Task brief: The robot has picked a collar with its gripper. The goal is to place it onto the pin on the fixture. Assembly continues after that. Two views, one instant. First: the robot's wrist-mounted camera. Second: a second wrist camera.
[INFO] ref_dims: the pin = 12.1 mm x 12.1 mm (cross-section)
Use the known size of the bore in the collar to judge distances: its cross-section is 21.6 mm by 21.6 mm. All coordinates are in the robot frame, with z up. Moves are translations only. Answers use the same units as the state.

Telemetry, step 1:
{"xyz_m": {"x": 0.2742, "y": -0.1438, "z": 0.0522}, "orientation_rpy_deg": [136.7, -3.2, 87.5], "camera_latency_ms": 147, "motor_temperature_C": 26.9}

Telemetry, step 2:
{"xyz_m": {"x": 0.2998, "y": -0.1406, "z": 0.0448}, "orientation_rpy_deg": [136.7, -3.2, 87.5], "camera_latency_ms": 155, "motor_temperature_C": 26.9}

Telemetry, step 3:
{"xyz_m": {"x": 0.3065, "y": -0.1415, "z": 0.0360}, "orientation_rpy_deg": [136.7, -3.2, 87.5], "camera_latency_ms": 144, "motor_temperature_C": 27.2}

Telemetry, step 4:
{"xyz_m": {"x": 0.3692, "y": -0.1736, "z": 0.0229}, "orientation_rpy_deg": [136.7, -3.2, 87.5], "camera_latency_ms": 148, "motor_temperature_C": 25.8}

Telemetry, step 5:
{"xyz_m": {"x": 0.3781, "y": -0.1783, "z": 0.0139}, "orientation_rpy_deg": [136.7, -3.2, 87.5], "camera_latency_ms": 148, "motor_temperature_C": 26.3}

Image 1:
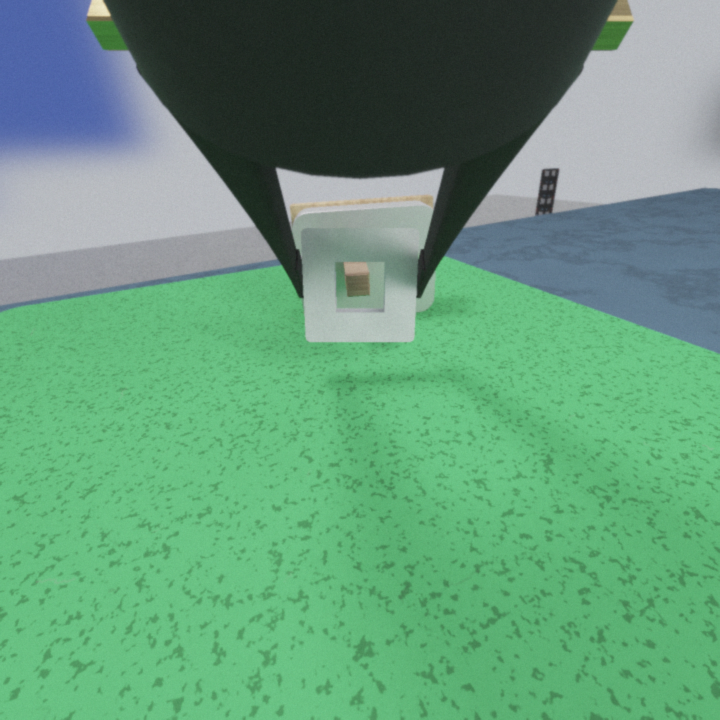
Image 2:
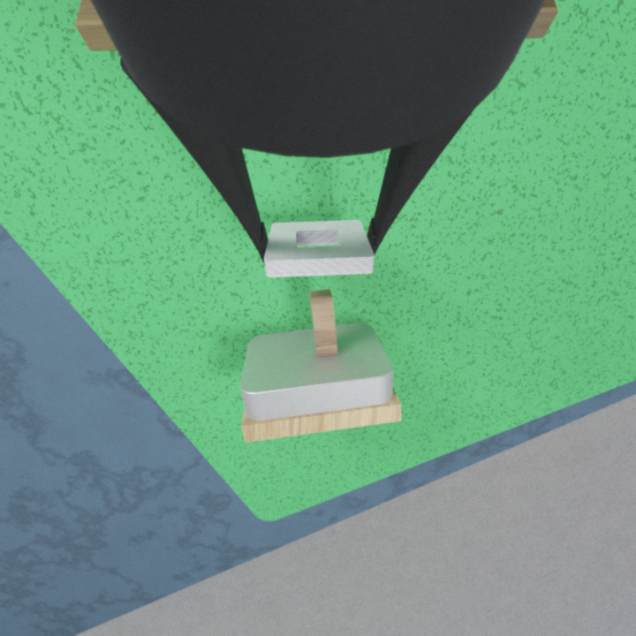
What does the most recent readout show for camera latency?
148 ms

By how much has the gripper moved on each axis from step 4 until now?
{"x": 0.0089, "y": -0.0047, "z": -0.0090}
